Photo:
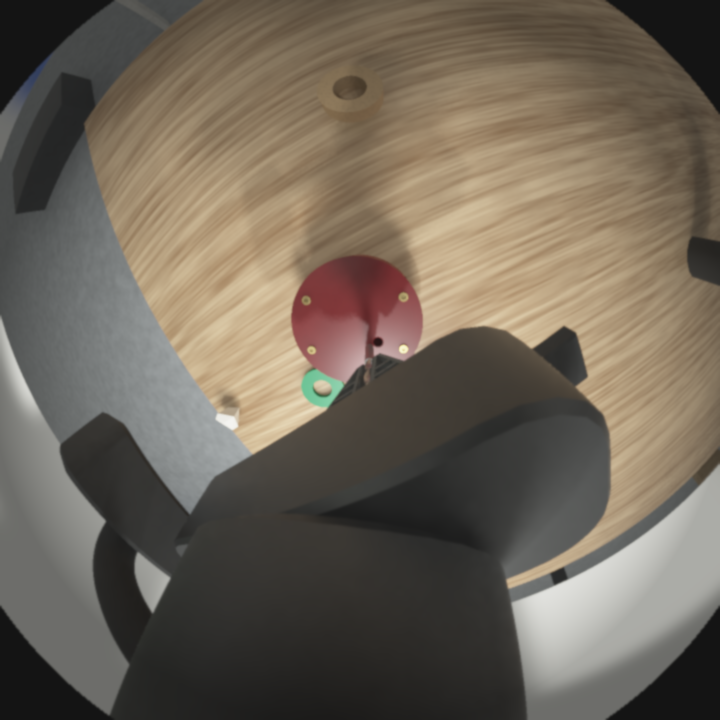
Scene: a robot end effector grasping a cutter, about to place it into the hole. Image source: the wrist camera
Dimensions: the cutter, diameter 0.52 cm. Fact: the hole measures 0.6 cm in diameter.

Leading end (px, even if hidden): [369, 347]
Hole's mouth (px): [377, 342]
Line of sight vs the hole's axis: 20 deg
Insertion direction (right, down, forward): [0.09, -0.40, 0.91]
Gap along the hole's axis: 2 mm
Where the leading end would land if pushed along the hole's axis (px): [369, 346]

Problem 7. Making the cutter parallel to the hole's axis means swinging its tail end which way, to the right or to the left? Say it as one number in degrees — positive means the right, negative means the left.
-3

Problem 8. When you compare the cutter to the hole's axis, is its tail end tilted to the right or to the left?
Right

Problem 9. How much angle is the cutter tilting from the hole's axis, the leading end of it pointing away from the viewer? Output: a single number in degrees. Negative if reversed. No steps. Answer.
4

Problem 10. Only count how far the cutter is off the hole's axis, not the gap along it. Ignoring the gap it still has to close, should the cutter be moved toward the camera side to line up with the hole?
Yes

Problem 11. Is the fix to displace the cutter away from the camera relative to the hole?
No
